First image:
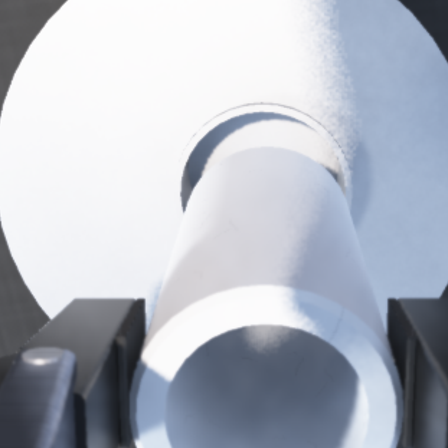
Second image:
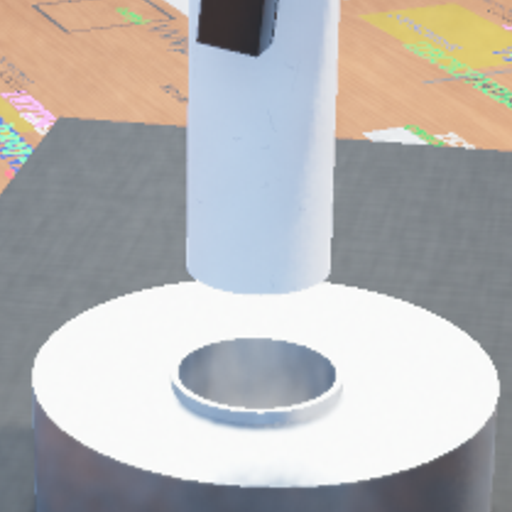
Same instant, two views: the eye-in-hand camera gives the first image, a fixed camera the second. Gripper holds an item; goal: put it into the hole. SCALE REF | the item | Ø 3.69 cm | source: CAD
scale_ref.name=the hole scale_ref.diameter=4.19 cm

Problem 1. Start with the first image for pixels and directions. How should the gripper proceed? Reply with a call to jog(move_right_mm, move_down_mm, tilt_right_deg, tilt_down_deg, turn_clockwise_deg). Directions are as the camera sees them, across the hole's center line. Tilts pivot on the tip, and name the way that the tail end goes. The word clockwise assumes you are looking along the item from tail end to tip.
jog(-1.1, 0.2, 0, 0, 0)
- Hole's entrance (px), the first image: (262, 194)
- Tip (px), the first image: (267, 228)
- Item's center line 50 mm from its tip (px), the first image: (266, 311)
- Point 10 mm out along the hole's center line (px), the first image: (262, 204)
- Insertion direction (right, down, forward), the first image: [0.00, -0.35, 0.94]
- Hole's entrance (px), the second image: (256, 372)
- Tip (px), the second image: (258, 266)
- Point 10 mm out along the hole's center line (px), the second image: (257, 337)
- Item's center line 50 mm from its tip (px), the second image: (262, 81)
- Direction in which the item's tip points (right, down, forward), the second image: [0.00, 0.94, 0.35]
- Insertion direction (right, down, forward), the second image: [0.00, 0.94, 0.35]
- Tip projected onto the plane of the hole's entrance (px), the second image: (256, 374)
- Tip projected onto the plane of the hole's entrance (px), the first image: (267, 193)
